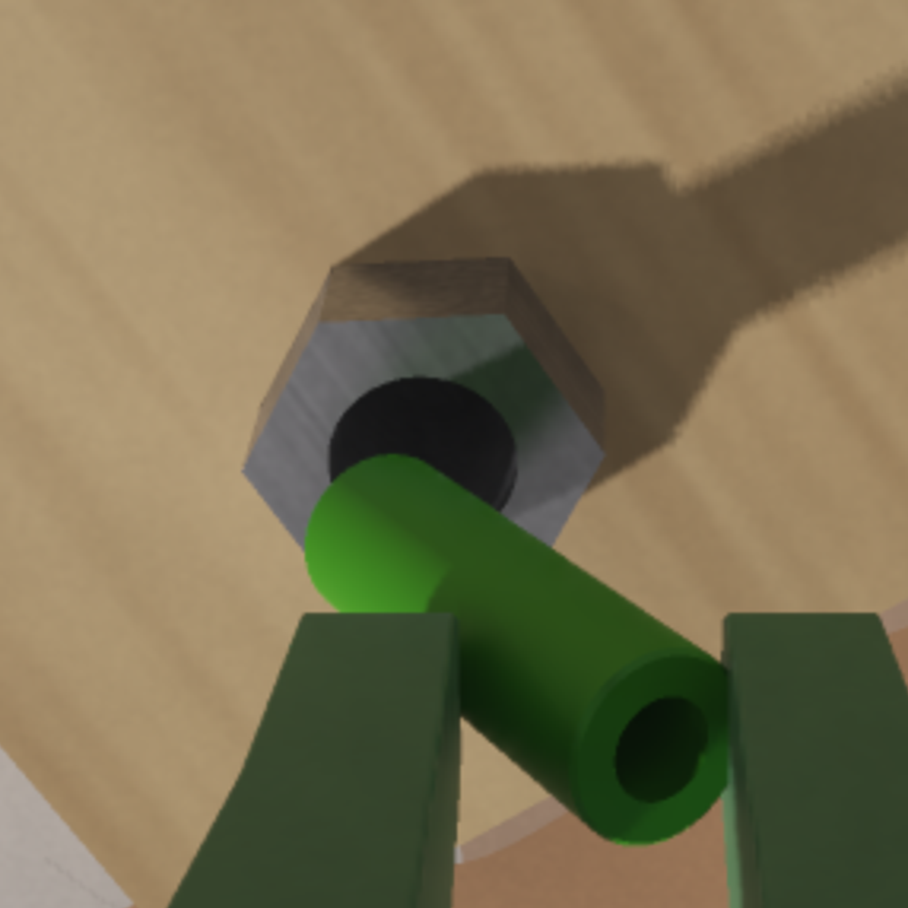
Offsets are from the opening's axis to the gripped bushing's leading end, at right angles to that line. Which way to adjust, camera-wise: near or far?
Near.
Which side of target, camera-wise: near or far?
Far.
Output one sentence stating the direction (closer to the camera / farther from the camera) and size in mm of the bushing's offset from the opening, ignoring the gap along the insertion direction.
The bushing is 3 mm farther from the camera.
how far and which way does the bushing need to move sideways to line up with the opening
1 mm right
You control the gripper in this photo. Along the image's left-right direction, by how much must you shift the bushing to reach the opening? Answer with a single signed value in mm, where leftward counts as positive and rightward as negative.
-1 mm
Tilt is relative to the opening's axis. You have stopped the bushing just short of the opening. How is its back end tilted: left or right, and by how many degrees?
Right, 28°
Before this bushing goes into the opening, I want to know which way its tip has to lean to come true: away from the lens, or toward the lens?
Toward the lens
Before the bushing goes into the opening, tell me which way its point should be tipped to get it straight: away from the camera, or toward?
Toward
